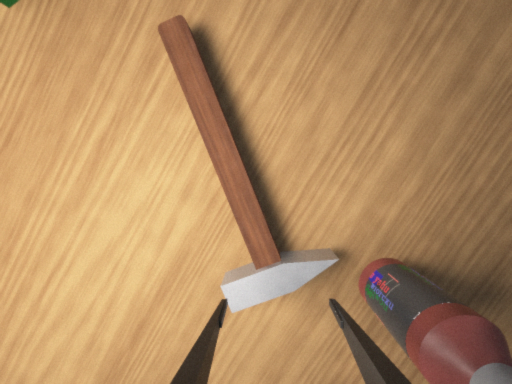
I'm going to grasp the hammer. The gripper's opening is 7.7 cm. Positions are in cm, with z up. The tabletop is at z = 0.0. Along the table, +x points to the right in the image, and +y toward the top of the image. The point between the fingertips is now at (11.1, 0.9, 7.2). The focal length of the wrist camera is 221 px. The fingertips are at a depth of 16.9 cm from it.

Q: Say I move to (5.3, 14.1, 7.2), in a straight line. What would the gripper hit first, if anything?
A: Nothing

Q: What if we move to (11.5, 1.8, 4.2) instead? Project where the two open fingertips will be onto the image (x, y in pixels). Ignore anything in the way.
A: (237, 272) and (323, 272)

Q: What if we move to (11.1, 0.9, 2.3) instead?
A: (235, 271) and (314, 271)

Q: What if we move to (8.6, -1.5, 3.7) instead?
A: (207, 302) and (289, 302)
